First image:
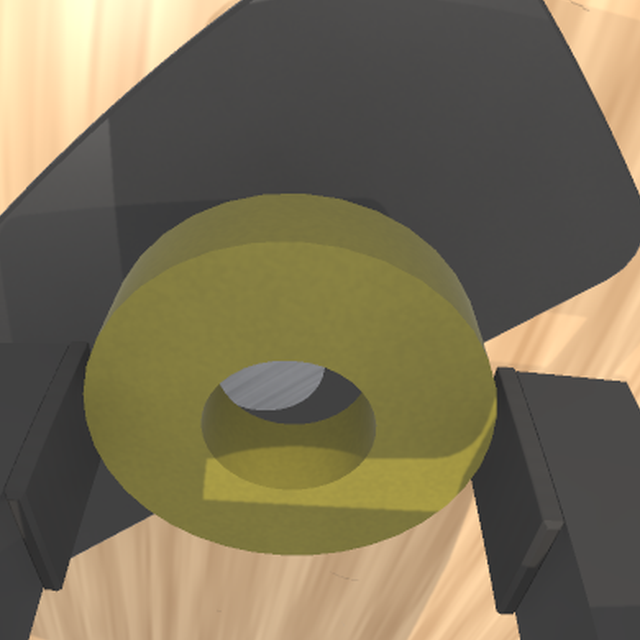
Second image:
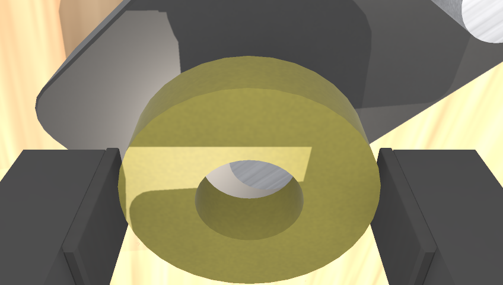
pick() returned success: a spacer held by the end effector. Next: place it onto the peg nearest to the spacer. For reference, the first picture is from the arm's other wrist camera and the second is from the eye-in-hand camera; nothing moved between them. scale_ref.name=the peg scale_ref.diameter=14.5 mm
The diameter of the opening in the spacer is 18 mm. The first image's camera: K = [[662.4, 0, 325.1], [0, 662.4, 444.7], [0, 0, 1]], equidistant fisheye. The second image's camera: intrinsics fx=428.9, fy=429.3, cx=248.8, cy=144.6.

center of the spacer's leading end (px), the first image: [292, 366]
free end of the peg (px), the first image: [262, 363]
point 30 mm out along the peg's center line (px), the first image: [234, 584]
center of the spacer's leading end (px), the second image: [249, 162]
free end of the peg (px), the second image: [267, 160]
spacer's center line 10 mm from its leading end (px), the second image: [249, 199]
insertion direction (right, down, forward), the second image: [-0.01, -0.58, 0.82]
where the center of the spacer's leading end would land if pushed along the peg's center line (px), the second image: [249, 161]
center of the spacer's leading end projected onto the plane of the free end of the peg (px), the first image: [292, 364]
